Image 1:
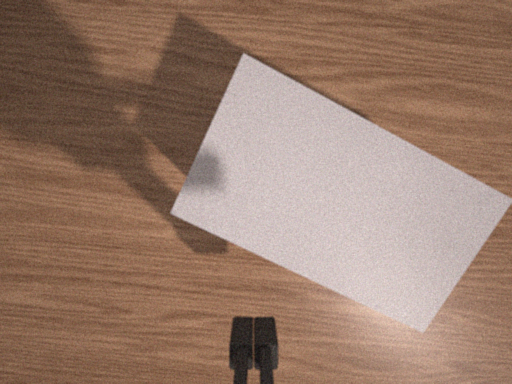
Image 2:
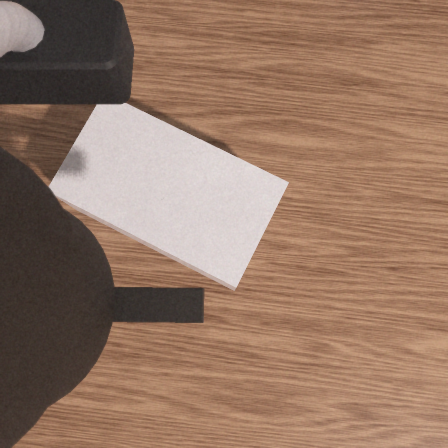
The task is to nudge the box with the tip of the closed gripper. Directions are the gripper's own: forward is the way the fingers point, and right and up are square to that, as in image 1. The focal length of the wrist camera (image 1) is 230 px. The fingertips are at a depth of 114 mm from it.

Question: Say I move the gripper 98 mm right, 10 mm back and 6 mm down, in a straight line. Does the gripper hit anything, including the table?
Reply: No

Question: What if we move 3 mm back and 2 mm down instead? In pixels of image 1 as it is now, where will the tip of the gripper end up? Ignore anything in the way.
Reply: (253, 335)

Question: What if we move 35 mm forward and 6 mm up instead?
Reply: (254, 279)

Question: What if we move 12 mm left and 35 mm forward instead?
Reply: (235, 287)
